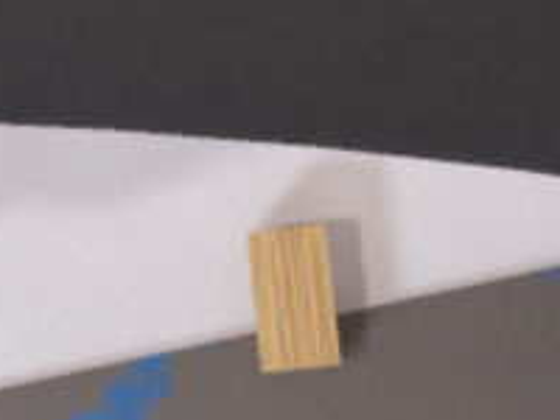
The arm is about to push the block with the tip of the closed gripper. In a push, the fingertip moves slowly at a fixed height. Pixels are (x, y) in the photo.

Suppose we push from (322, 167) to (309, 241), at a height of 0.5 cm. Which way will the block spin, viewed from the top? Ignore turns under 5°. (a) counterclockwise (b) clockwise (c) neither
c
